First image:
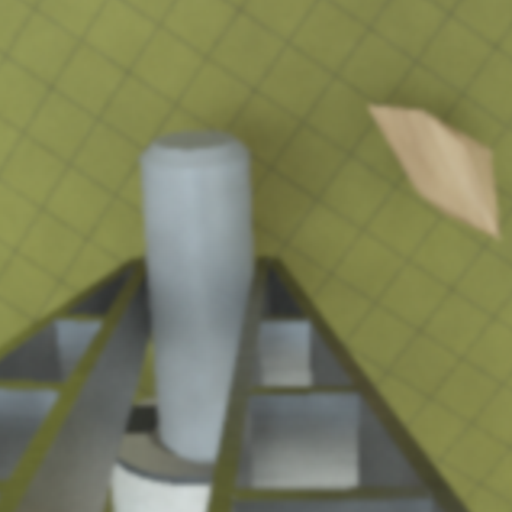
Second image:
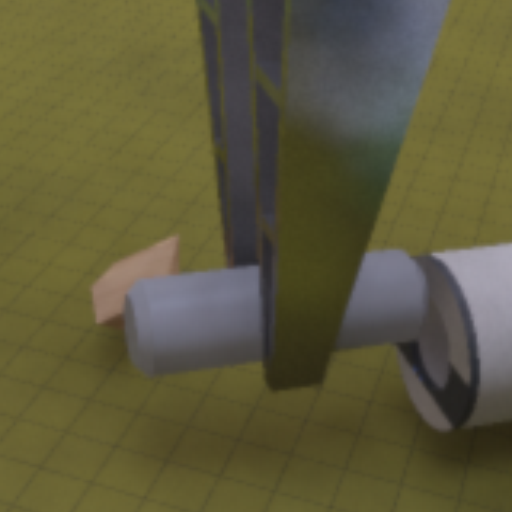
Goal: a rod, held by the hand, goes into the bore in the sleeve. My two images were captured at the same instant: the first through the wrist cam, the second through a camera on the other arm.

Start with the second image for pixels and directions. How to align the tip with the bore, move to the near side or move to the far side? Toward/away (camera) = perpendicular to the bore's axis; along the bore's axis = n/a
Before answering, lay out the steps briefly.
The second image: tip at (413, 293), bore at (428, 342)
The first image: tip at (210, 443), bore at (196, 430)
Let g be the gap along the axis, d the offset away from the second image's camera, and s the offset downward in the second image
s ≈ -8.2 mm
In the second image it looks 0.9 mm out along the axis: 0.92 g + 0.4 d + 0.01 s = 0.9
In the first image it looks 2.1 mm across the axis (right is positive): 0.86 d - 0.5 s = 2.1
Solving: g = 2.1 mm, d = -2.3 mm
Answer: far side
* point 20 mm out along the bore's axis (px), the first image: (190, 315)
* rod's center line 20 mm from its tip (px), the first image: (203, 324)
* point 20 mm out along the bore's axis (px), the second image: (313, 358)
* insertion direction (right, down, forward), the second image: [0.97, -0.09, 0.22]
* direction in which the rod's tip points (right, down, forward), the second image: [0.97, -0.09, 0.24]
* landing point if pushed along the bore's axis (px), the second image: (425, 291)
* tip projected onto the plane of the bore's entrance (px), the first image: (211, 455)
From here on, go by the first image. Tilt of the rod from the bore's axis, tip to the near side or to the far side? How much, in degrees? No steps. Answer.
0°
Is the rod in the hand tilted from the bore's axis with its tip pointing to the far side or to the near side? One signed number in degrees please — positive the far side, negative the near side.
0
